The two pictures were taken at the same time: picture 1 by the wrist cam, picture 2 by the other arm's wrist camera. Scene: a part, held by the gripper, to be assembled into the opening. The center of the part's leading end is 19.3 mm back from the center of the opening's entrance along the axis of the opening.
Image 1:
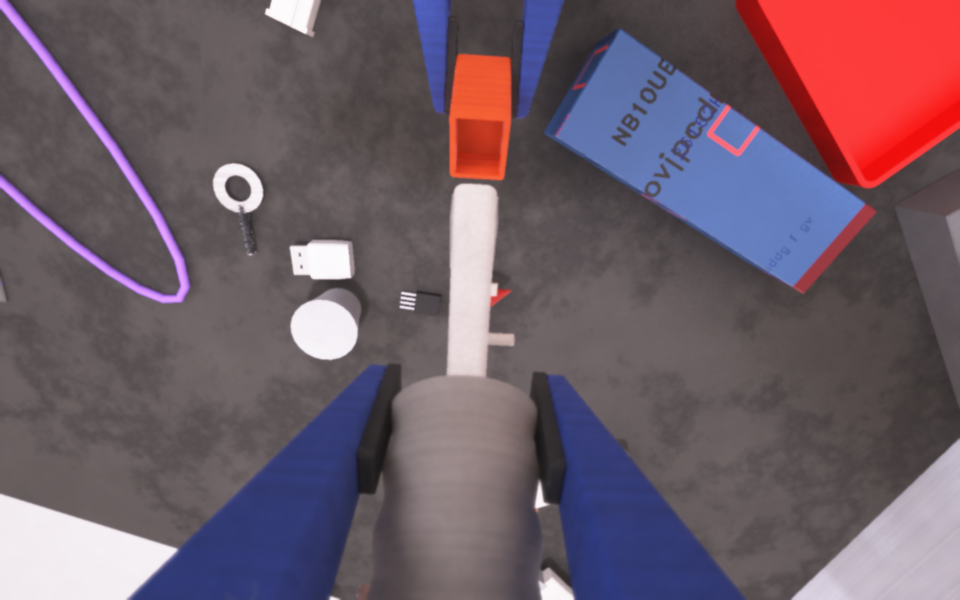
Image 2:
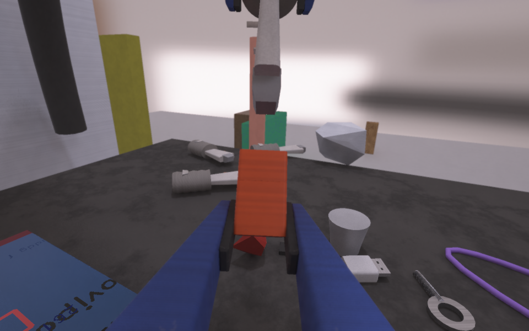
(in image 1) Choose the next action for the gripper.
Swing the part's rear end 5 degrees away from the camera, pivoting on its tip. Move the part 0.8 mm towards the camera. Then guide it straight in.
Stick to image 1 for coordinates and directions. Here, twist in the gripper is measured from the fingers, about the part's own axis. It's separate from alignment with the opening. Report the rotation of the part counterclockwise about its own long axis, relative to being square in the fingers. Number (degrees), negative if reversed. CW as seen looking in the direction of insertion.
0
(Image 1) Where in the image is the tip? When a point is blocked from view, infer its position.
[474, 209]
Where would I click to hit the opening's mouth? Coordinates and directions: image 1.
[478, 148]
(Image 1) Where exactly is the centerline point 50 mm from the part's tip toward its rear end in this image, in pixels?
[463, 422]
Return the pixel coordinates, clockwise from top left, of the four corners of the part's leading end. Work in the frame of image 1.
[459, 189], [491, 191], [488, 227], [458, 225]
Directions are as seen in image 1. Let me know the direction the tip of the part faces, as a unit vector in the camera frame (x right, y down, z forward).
[0.03, -0.80, 0.60]
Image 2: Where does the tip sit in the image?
[265, 108]
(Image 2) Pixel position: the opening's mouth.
[263, 160]
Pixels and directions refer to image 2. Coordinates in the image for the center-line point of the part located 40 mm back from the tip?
[269, 11]
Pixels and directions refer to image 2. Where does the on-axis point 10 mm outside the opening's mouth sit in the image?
[264, 131]
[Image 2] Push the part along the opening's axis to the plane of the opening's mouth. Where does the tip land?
[263, 160]
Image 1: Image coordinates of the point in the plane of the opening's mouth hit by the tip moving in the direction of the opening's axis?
[478, 151]
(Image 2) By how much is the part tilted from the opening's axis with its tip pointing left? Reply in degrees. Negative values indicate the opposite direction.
-1
